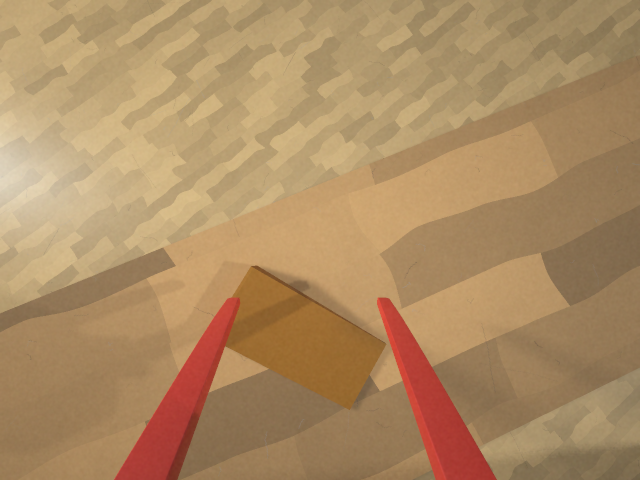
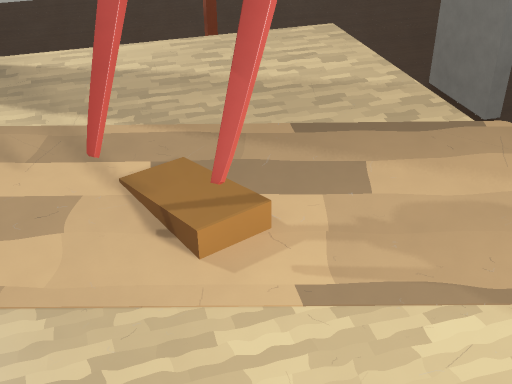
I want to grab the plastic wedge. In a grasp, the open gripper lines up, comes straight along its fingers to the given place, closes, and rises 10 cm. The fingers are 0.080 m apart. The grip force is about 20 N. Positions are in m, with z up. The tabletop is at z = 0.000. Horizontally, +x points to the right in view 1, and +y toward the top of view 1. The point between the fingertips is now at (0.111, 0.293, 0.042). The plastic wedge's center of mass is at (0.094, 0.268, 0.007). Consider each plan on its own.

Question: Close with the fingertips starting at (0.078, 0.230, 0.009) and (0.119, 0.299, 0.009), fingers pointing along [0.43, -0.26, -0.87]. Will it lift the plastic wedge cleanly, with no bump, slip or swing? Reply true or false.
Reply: true

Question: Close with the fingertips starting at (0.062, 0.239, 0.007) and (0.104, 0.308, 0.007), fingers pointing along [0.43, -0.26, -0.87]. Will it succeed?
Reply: Yes.

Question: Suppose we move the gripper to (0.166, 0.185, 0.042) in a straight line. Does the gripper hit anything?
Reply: No.

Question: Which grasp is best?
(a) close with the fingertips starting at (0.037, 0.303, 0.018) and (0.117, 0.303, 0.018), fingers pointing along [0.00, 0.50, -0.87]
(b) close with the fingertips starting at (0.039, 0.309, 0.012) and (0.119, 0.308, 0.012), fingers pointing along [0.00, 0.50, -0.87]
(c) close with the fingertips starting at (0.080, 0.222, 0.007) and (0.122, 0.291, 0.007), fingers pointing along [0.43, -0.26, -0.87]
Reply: (c)

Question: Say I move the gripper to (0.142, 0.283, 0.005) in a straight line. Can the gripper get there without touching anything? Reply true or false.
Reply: false

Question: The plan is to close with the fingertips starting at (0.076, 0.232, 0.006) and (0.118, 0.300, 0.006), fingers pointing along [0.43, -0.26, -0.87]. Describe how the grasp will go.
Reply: It's held firmly, and lifts cleanly.

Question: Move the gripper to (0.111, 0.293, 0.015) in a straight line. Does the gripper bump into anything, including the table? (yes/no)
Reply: yes

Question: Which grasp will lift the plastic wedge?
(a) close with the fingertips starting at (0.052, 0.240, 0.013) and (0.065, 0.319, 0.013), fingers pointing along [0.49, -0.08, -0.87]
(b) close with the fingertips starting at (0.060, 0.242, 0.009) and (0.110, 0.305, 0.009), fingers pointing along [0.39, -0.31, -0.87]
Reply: (b)

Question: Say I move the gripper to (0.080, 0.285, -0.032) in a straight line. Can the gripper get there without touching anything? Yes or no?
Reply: No

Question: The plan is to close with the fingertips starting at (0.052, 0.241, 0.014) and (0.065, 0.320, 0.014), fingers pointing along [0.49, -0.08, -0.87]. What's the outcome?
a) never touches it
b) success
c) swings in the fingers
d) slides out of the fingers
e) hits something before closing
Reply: d

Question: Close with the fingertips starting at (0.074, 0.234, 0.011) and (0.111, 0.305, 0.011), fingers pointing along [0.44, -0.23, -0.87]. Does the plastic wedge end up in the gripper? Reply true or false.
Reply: true
